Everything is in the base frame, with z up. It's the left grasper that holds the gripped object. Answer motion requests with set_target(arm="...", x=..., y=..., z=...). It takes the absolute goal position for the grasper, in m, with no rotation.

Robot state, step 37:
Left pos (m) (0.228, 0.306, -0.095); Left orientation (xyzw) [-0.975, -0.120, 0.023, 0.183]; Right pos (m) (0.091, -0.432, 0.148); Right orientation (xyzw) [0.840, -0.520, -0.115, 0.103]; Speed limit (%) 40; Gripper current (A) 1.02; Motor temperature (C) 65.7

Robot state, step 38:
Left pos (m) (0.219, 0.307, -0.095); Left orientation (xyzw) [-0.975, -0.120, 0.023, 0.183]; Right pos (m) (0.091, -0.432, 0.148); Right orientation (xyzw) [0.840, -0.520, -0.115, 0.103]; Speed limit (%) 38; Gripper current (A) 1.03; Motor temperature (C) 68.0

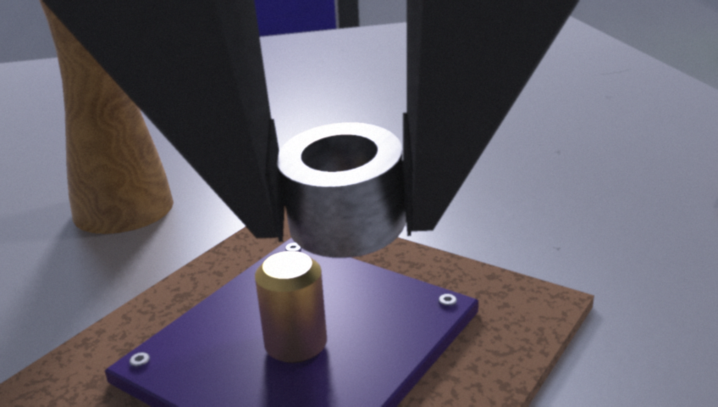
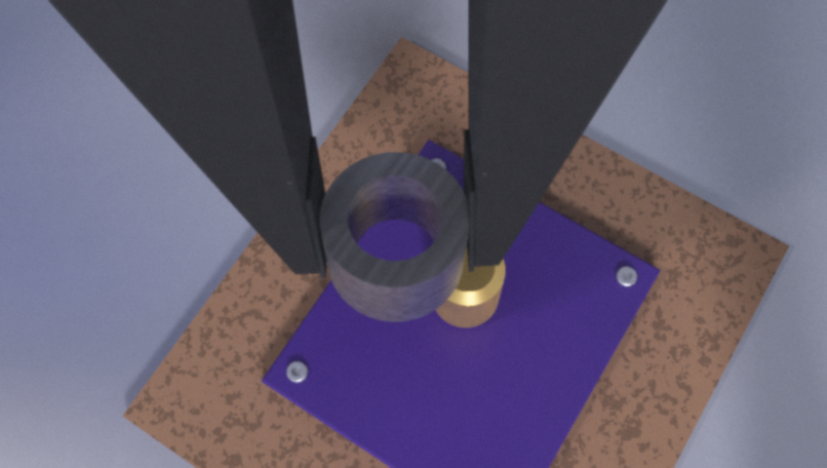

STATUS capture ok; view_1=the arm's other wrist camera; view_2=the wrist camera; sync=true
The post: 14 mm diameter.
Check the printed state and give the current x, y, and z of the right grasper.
(0.091, -0.432, 0.148)
